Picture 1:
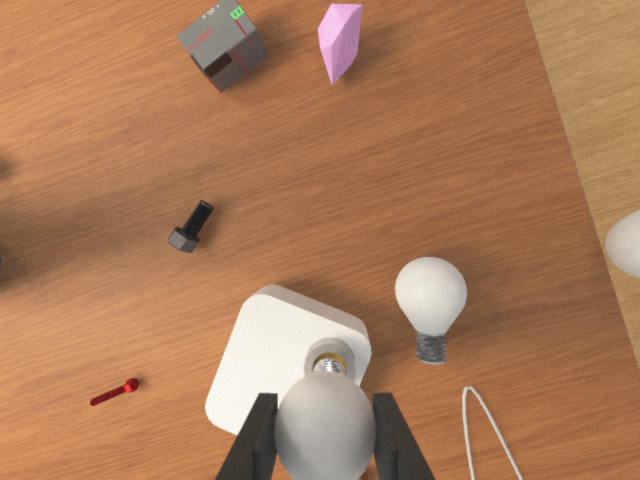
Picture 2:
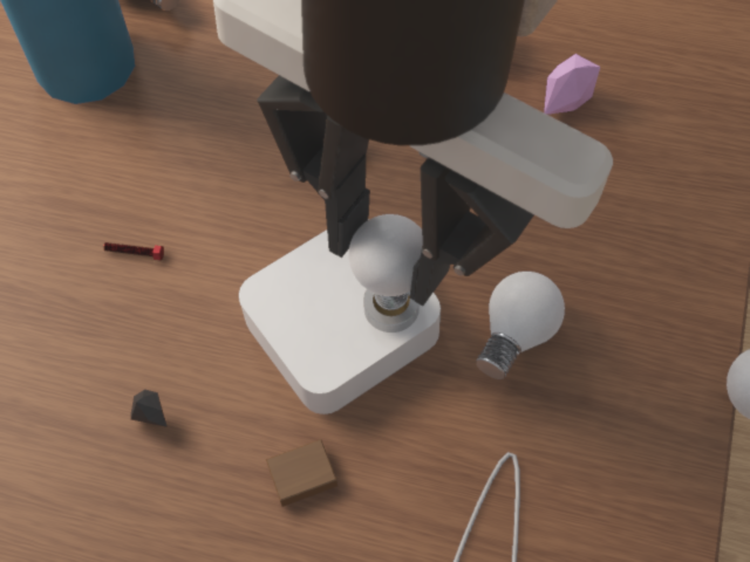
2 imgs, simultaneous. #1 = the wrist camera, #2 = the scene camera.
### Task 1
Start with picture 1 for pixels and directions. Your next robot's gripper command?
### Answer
It's lined up and straight, so slide it straight in.
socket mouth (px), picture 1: [329, 369]
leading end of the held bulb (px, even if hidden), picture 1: [329, 373]
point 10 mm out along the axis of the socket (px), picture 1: [328, 379]
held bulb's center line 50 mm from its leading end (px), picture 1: [323, 449]
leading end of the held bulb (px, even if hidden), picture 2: [391, 295]
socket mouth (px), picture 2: [391, 299]
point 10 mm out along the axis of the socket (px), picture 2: [390, 290]
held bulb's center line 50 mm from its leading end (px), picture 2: [389, 242]
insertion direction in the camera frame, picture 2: [0.03, 0.49, 0.87]
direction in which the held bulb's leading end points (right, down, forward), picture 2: [0.03, 0.49, 0.87]
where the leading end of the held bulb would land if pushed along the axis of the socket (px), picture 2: [391, 299]
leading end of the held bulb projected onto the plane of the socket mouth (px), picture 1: [329, 369]
